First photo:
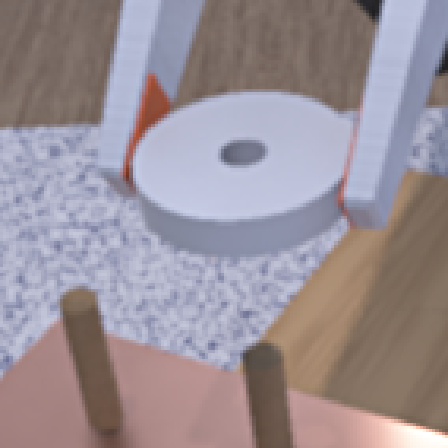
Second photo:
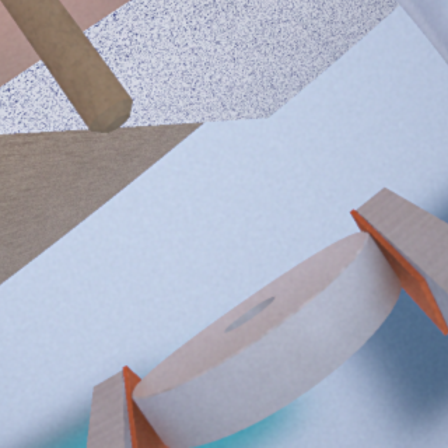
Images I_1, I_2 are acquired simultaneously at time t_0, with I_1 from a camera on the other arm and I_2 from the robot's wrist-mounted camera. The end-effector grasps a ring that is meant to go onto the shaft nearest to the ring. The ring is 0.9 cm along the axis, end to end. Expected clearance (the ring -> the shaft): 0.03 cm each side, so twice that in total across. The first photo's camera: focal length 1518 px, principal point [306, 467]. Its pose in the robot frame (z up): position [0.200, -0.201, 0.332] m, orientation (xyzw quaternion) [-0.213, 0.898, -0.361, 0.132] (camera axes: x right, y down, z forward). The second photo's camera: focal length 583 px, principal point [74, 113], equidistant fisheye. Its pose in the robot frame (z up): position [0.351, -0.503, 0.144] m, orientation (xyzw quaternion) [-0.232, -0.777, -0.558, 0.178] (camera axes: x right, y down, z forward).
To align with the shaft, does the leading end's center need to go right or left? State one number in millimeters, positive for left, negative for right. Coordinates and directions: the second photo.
0.0
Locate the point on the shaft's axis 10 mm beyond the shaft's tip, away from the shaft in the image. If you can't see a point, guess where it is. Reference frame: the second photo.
[150, 171]
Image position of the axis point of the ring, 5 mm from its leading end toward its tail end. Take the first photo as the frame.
[245, 171]
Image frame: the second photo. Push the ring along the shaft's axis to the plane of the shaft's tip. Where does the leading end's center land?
[114, 119]
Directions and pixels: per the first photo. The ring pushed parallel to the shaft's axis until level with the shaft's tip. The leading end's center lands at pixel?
[267, 339]
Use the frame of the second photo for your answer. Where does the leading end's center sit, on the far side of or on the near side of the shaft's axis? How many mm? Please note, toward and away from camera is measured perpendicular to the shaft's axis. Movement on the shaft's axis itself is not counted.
near side, 3.4 mm
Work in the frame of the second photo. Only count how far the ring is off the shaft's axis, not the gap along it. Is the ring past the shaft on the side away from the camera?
No
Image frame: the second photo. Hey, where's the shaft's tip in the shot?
[117, 123]
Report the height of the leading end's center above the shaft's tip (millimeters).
38.4 mm
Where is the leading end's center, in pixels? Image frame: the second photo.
[249, 314]
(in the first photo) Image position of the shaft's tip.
[261, 349]
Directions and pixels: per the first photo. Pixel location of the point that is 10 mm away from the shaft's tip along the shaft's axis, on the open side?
[256, 313]
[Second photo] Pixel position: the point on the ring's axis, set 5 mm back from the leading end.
[267, 339]
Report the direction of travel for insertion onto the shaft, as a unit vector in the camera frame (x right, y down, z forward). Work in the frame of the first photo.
[0.08, 0.70, 0.70]
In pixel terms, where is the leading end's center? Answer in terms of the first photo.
[248, 192]
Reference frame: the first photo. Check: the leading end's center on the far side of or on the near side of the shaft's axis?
far side
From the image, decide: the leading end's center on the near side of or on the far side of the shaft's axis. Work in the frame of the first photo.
far side
